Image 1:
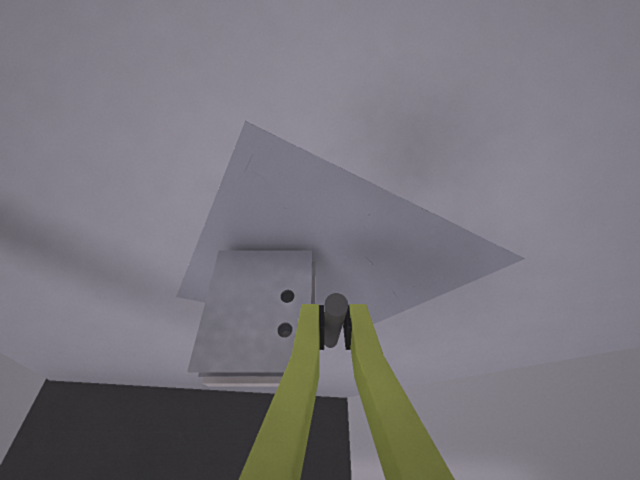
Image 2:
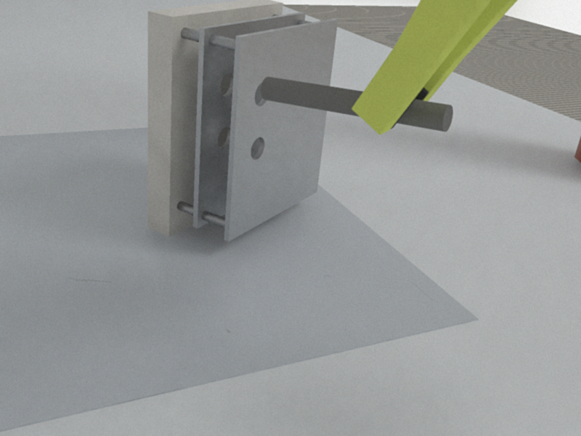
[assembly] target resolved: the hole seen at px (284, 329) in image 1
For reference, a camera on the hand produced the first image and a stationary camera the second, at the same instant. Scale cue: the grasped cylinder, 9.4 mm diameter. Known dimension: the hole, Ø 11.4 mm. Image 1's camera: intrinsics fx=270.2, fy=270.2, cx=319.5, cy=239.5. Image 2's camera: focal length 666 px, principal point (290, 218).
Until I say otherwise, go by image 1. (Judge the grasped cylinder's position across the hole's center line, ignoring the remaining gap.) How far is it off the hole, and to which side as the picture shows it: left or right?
29.9 mm to the right

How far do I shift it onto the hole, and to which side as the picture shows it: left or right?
29.9 mm to the left

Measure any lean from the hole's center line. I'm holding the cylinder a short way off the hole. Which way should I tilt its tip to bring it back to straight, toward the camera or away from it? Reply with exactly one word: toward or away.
toward

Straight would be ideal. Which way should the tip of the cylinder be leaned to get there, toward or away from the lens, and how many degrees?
Toward the lens, 5°

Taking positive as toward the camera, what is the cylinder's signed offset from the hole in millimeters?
+19.7 mm
